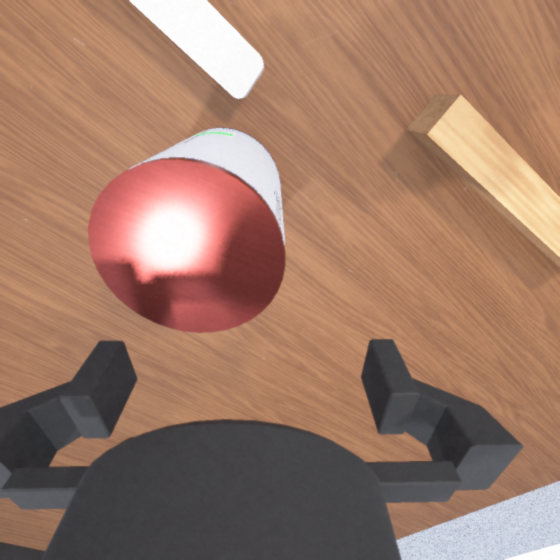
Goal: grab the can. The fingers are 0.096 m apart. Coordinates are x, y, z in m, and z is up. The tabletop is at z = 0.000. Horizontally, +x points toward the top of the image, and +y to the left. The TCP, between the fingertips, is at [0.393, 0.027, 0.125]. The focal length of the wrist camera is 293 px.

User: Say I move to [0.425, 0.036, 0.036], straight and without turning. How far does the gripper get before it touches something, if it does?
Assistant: About 0.016 m
